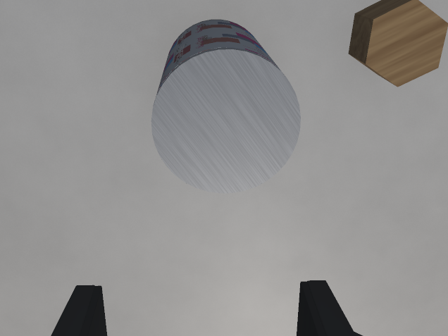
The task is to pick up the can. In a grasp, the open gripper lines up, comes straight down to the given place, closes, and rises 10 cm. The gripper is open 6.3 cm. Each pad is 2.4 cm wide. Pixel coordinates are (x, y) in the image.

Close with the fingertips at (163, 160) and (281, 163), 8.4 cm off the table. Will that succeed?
No
